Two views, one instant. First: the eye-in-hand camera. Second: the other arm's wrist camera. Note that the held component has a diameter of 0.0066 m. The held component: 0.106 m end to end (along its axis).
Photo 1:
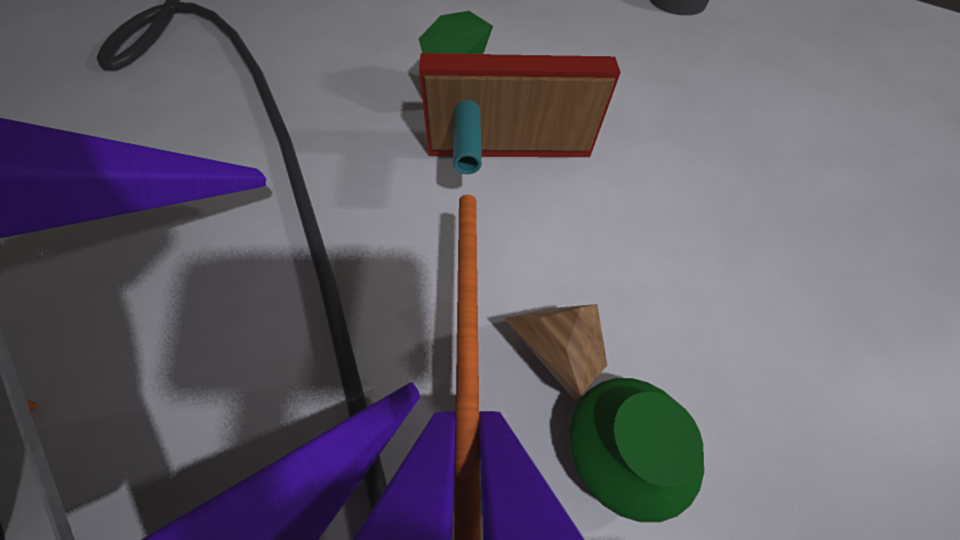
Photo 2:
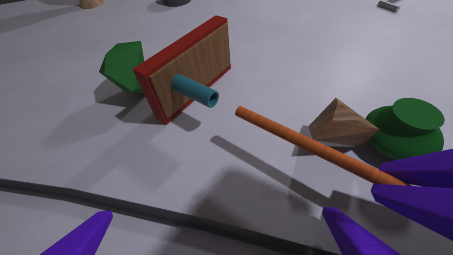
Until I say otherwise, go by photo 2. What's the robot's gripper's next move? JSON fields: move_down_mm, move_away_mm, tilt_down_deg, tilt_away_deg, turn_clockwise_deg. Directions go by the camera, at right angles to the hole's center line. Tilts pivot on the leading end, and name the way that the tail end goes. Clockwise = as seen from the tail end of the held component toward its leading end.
{"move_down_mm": 0.3, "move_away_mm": 0.4, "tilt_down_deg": 0, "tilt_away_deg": 0, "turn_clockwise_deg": 0}
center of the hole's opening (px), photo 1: (467,164)
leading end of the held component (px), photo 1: (467,200)
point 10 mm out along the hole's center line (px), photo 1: (467,183)
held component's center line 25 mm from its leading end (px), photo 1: (467,256)
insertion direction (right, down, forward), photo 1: [-0.02, -0.86, 0.51]
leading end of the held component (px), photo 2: (238,110)
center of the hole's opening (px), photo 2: (213,99)
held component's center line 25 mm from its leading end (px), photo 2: (275,128)
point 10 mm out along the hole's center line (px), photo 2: (226,105)
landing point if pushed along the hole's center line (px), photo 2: (213,99)
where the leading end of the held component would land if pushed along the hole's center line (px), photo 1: (467,163)
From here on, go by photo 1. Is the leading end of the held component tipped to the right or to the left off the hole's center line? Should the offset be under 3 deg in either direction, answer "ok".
ok
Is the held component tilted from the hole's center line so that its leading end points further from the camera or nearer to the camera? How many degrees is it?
0 deg
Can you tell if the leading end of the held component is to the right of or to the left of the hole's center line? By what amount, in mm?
0.0 mm
